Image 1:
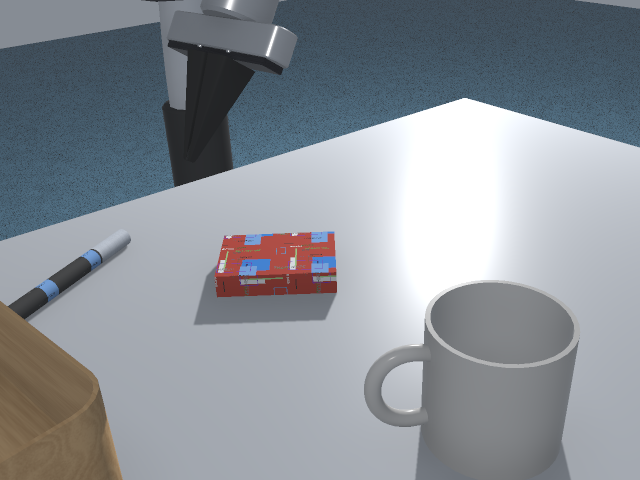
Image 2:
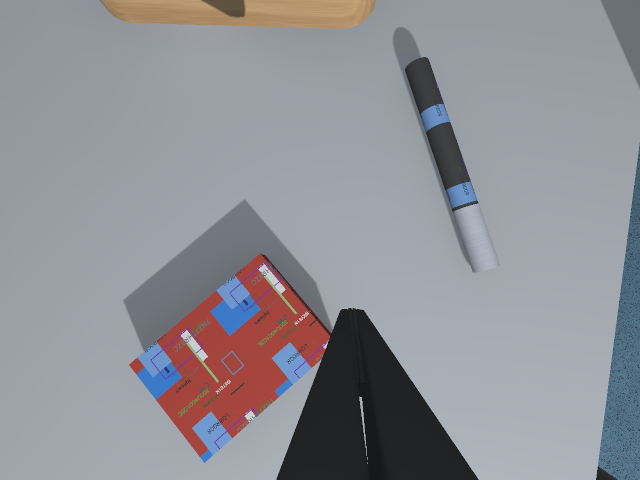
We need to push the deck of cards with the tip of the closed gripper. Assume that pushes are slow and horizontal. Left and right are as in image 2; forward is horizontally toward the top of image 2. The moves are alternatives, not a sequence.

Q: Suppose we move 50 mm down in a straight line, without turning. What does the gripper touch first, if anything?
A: Nothing

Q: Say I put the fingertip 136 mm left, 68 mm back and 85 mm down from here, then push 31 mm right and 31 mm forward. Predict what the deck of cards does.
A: It slides, and turns clockwise by about 10° (seen from above).

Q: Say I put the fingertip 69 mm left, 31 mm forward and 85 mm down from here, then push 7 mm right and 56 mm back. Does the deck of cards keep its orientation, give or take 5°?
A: No.

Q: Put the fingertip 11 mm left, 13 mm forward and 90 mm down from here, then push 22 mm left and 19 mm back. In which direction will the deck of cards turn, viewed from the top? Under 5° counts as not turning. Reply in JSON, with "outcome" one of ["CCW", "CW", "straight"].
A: {"outcome": "straight"}

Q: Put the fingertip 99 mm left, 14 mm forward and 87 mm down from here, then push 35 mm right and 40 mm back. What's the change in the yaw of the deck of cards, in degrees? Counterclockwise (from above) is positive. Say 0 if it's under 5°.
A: 0
